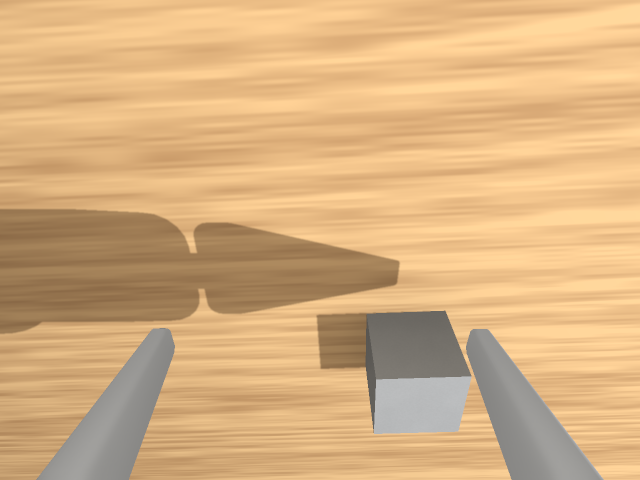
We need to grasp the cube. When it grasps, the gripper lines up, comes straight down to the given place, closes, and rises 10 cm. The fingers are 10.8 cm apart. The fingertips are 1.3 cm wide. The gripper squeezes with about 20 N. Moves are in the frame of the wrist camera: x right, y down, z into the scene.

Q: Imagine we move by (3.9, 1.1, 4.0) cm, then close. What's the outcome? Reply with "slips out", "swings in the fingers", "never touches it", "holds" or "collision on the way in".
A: holds

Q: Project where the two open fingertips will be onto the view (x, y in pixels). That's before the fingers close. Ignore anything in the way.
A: (288, 340) and (518, 340)

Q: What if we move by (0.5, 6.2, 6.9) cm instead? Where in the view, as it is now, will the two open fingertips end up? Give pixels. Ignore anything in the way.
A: (231, 418) and (428, 418)

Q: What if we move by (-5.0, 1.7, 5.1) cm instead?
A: (111, 347) and (327, 347)
